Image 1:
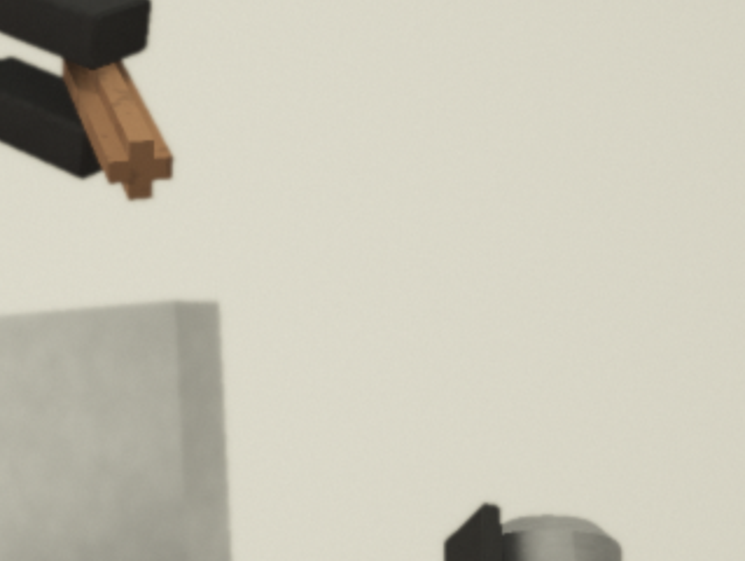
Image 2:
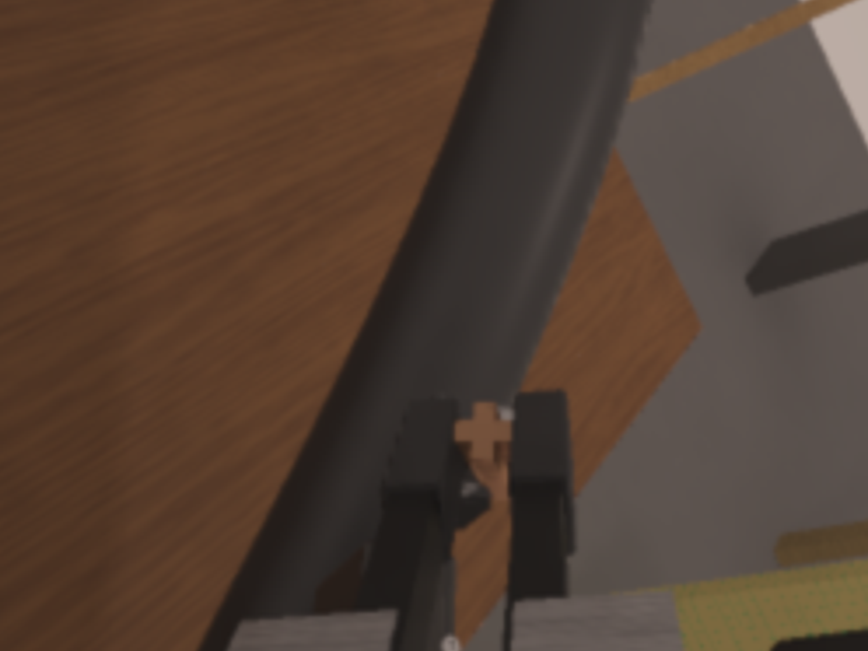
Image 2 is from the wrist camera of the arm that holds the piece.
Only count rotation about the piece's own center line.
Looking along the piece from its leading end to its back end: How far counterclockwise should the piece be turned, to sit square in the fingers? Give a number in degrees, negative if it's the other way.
-5

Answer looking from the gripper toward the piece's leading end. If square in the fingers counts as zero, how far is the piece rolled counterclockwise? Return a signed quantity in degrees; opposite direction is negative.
-5

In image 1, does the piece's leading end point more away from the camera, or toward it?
Toward
